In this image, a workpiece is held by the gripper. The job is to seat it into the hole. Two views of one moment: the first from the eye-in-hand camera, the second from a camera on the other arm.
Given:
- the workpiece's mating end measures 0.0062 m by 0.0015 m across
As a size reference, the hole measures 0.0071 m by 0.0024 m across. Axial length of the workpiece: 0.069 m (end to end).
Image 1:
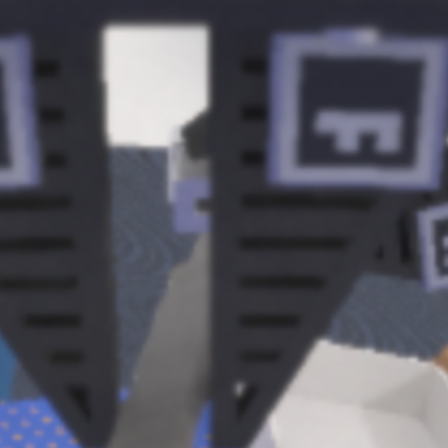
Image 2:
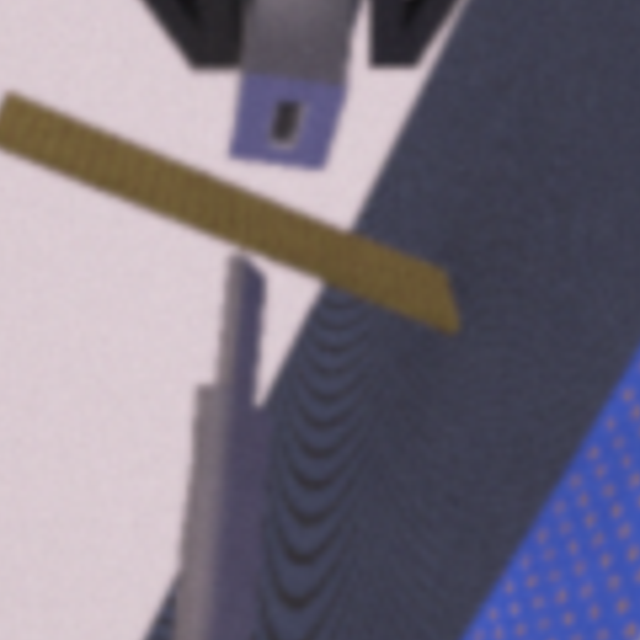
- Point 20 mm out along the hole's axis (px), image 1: (219, 257)
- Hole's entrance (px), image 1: (217, 206)
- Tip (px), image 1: (219, 232)
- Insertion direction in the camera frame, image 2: [0.05, -0.85, 0.52]
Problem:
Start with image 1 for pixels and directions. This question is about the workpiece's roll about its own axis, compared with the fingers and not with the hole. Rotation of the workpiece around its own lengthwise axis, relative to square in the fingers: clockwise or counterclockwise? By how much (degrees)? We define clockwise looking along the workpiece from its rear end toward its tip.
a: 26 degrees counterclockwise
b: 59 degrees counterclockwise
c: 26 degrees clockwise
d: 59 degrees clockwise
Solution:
a
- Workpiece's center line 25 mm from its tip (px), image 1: (194, 307)
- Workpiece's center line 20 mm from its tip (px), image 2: (226, 491)
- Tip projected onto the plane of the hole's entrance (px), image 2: (263, 121)
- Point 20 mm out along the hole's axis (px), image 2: (268, 317)
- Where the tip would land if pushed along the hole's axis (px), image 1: (217, 194)
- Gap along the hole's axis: 15.3 mm
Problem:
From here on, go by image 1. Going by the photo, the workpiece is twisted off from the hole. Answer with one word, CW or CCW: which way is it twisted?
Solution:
CCW
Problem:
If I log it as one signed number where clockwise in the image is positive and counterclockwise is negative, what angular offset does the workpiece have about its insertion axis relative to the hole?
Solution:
-26°
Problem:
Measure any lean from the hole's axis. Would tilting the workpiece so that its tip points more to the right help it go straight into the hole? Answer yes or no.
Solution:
no
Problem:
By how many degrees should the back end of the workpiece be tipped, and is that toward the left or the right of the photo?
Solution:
8°, toward the right.
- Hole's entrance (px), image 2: (285, 124)
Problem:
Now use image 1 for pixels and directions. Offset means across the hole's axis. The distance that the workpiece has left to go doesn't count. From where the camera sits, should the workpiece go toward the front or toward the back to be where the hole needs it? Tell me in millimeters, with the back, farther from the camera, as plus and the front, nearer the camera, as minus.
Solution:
+2.1 mm
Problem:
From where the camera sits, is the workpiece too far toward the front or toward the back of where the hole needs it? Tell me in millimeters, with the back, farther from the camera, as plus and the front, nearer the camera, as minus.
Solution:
-2.1 mm
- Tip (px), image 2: (248, 265)
